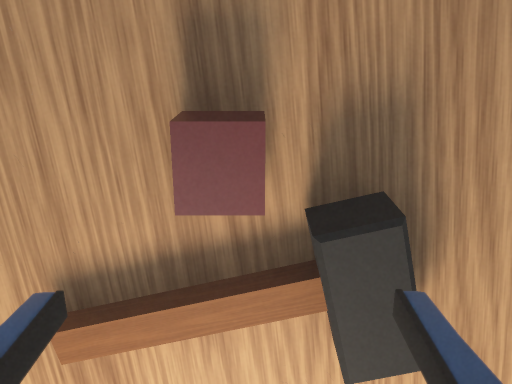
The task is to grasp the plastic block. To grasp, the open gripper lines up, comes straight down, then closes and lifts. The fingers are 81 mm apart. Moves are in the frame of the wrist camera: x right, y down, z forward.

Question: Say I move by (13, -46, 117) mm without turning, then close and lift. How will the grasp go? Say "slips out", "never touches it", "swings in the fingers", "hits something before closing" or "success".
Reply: hits something before closing
